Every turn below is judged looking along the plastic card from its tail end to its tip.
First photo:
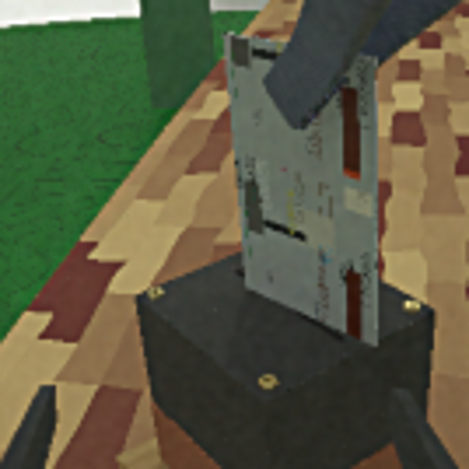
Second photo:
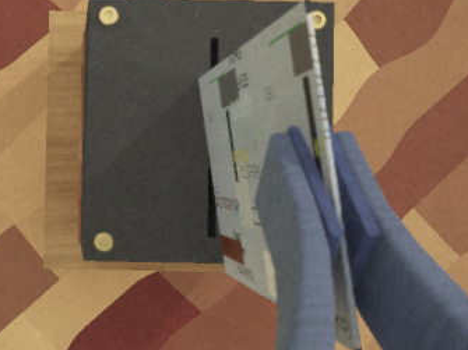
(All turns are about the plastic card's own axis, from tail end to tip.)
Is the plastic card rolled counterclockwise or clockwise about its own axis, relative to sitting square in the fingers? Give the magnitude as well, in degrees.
counterclockwise, 6 degrees
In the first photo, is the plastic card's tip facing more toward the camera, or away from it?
away
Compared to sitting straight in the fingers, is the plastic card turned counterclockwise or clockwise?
counterclockwise
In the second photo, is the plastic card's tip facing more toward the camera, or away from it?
away
